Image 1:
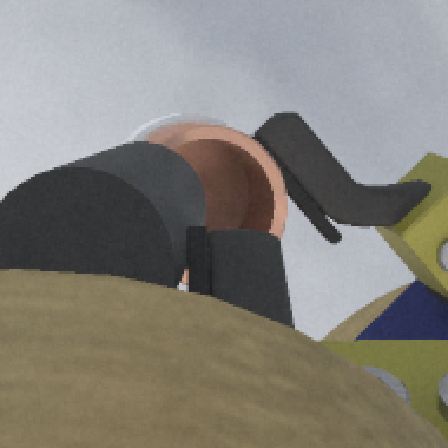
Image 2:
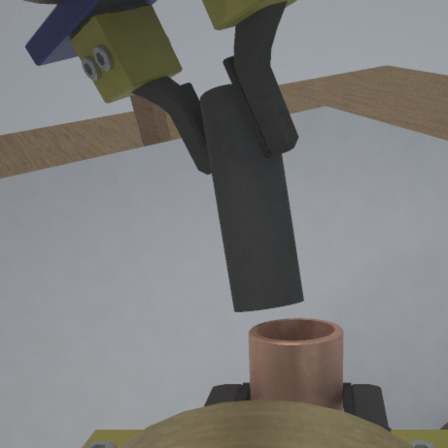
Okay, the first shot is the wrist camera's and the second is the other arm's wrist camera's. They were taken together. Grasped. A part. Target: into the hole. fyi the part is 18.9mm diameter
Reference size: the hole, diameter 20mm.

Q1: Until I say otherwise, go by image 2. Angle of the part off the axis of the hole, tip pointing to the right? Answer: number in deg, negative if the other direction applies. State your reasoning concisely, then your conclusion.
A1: Tip at [269, 305]
50 mm back along its center line: [240, 117]
If it were straight, that would be at [264, 109]
The difference has a component of 25.9 px to the left
At about 3.97 px/mm, that's 25.9 / 3.97 = 6.5 mm
Its back end leans asin(6.5 / 50) = 7° that way, so its tip points to the right
Answer: +7

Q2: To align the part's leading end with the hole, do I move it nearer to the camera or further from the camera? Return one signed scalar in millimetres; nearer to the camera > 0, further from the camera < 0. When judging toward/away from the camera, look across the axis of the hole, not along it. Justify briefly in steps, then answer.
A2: Tip at [269, 305], hole at [296, 329]
Gap along the axis ≈ 4.6 mm
Pushed straight in, it lands at [269, 322]
Its miss has a component of 7.8 px further from the camera
Scale that way ≈ 0.98 px/mm
Offset = 7.8 / 0.98 = 8.0 mm
Answer: +8.0

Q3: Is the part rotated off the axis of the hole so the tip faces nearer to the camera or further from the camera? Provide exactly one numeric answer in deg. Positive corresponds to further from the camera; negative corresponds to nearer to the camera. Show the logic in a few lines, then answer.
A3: If it were straight, the part would be seen about 78° from end-on
It's seen about 85° from end-on
Its back end leans 85 - 78 = 7° further from the camera, so its tip points nearer to the camera
Answer: -7

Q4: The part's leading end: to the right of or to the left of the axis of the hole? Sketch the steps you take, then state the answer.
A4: Tip at [269, 305], hole at [296, 329]
Gap along the axis ≈ 4.6 mm
Pushed straight in, it lands at [269, 322]
Its miss has a component of 26.0 px to the left
Scale that way ≈ 3.82 px/mm
Offset = 26.0 / 3.82 = 6.8 mm
Answer: Left
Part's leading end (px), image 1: [140, 207]
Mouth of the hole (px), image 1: [208, 205]
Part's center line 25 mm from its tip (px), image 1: [117, 229]
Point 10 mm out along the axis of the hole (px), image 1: [218, 212]
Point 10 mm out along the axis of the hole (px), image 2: [295, 290]
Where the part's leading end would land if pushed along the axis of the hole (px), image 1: [138, 204]
